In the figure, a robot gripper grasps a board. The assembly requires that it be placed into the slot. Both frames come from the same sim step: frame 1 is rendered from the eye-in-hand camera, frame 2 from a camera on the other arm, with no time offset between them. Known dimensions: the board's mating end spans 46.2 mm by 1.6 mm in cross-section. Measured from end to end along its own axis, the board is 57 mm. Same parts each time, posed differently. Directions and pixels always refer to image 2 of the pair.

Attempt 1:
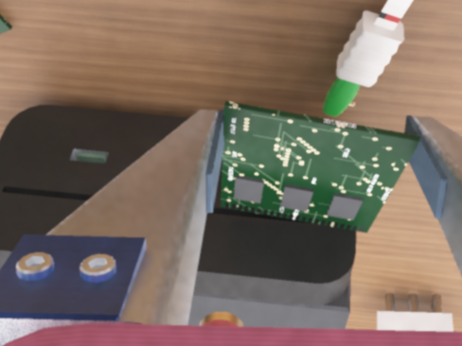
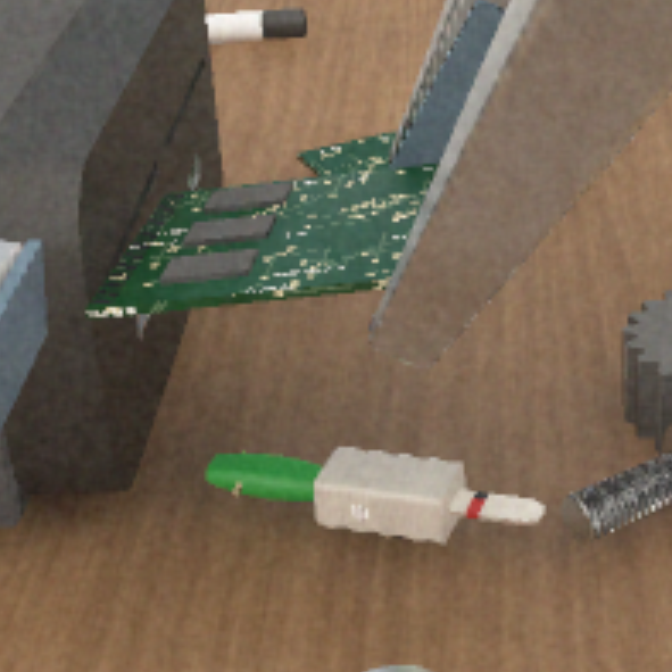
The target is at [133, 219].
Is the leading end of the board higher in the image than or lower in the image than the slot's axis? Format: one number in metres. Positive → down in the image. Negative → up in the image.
0.0052

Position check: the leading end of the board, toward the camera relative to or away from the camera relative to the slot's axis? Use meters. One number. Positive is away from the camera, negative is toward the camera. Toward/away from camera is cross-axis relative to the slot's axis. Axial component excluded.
-0.0136

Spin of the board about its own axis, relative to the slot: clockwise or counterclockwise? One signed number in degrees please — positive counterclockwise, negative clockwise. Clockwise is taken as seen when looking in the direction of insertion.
-3

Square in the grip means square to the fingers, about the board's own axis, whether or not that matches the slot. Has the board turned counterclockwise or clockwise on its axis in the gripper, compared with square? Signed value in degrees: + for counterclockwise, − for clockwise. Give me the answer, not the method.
-8

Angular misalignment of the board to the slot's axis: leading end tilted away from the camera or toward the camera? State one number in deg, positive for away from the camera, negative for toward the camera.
7
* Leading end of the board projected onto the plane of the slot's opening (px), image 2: [115, 252]

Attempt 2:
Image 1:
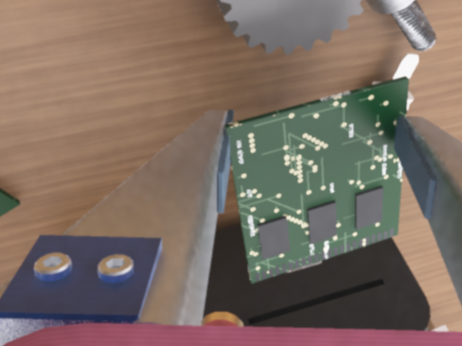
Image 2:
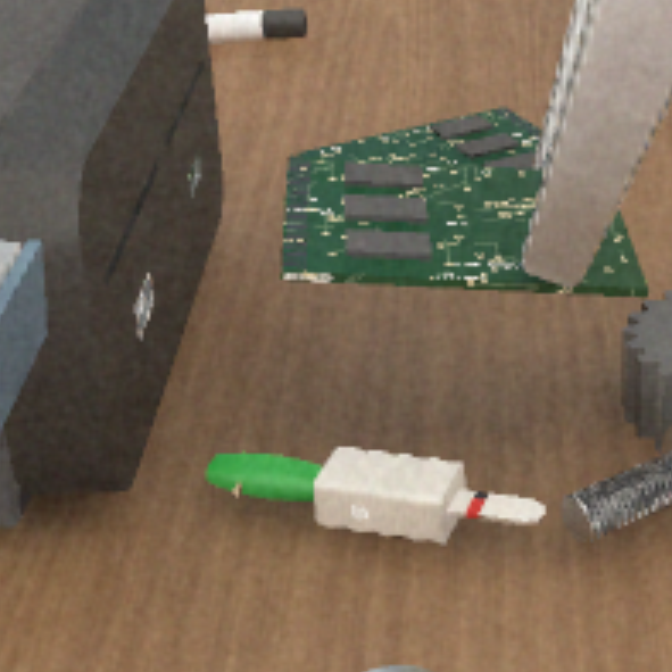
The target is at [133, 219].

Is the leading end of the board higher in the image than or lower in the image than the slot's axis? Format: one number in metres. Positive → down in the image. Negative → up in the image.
-0.0003

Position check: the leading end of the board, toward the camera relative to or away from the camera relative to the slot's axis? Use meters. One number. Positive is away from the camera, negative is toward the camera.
-0.0001

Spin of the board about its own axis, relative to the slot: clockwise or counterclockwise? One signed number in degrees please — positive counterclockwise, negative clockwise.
0

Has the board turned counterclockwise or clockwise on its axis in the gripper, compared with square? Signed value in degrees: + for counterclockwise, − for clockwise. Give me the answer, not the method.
19

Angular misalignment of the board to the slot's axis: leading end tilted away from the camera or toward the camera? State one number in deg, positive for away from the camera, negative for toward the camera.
-7
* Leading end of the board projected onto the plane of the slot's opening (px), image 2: [132, 217]

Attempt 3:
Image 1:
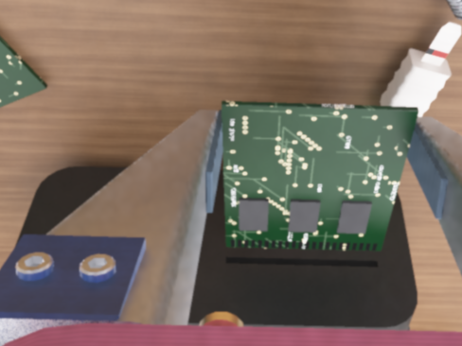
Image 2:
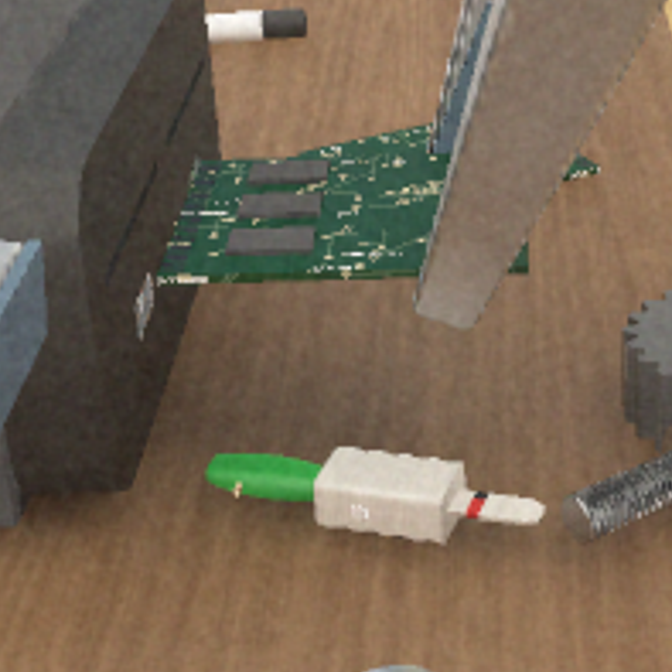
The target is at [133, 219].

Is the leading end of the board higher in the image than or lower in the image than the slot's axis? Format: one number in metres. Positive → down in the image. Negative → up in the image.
0.0000

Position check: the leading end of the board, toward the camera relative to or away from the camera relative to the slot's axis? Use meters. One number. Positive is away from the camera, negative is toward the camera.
0.0000

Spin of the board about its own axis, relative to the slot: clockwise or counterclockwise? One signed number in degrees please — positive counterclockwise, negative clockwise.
0

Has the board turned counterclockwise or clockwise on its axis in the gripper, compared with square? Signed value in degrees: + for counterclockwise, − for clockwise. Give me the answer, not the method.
0

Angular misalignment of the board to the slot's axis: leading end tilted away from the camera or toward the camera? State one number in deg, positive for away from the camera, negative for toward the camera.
0
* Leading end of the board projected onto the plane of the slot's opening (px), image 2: [133, 219]

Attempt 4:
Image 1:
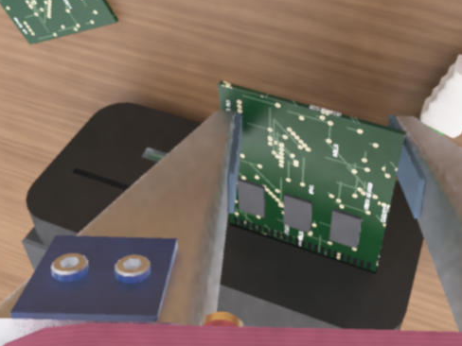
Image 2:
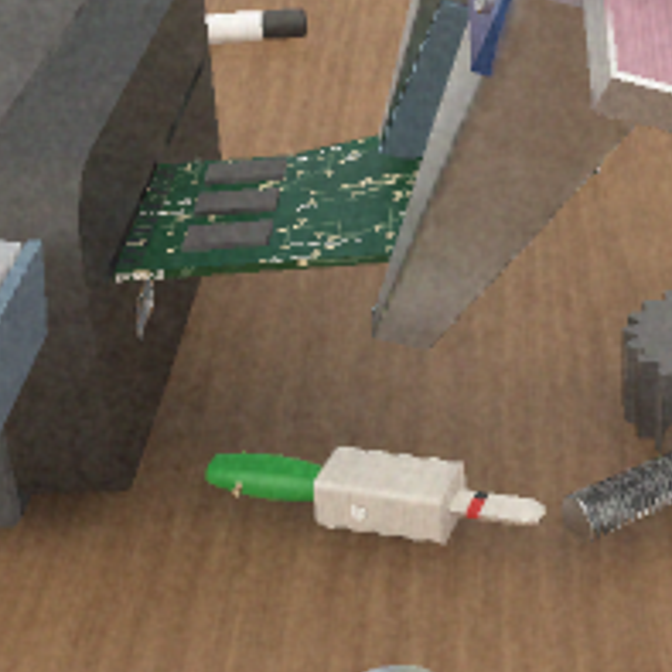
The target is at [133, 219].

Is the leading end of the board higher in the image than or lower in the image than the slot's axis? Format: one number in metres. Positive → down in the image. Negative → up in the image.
-0.0001

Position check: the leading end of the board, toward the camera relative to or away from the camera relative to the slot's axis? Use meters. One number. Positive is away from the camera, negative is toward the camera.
-0.0001

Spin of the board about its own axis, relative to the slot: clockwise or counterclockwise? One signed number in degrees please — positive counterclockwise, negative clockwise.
-2

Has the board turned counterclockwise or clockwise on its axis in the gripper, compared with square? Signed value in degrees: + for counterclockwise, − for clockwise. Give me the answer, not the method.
-22

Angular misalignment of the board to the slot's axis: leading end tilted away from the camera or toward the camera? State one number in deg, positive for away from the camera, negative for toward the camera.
-1
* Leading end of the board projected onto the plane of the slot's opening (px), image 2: [133, 219]

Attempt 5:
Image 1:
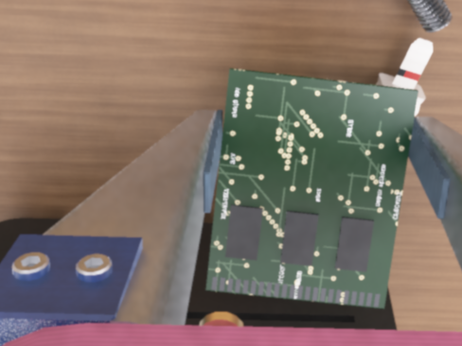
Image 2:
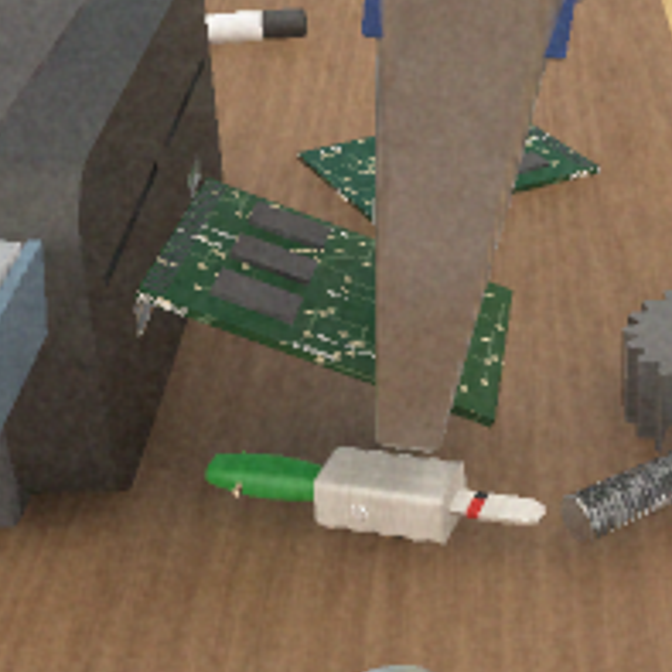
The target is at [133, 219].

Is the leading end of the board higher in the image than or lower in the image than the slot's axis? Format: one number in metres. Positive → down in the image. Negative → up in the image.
0.0024

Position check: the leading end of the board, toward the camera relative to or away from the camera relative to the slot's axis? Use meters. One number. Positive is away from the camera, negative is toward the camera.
-0.0068

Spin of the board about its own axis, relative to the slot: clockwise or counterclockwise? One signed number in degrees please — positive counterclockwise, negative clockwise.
-1

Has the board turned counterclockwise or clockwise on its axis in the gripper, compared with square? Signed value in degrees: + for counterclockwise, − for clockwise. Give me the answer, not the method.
0

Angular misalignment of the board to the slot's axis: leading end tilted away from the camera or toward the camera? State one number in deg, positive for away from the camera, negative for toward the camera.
-5
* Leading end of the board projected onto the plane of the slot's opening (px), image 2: [124, 234]

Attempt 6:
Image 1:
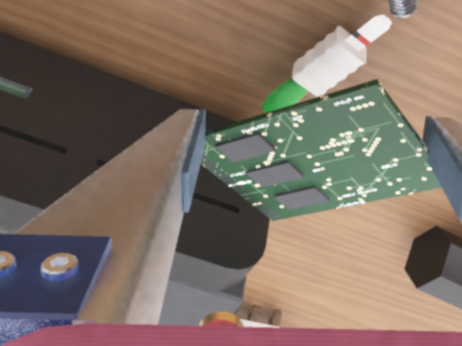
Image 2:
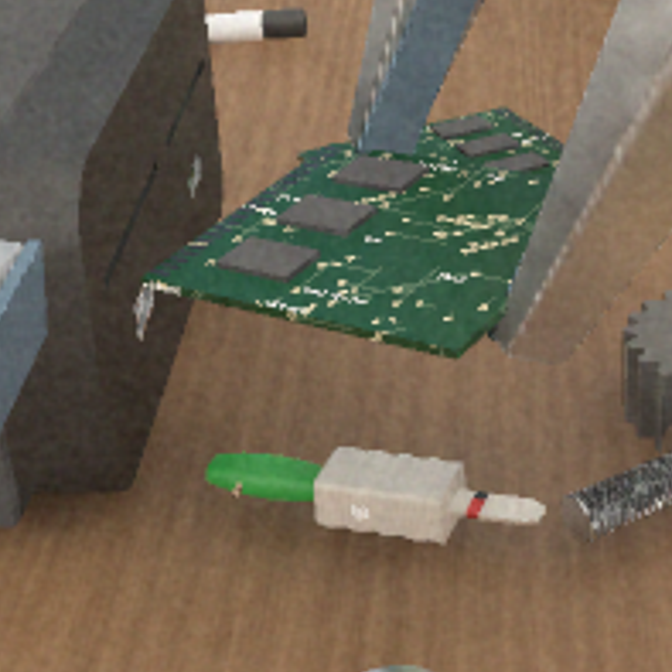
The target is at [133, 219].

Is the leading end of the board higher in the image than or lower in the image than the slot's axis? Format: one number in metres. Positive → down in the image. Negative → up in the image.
-0.0010

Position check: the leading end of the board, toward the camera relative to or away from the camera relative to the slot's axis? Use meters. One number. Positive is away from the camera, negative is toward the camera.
-0.0150

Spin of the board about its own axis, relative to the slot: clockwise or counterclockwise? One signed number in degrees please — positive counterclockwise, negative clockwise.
5

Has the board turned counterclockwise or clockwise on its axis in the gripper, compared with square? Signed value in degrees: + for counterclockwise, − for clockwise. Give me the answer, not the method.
-9

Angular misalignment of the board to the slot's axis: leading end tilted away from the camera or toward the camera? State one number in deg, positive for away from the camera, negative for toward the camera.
33
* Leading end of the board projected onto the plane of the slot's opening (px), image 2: [112, 214]
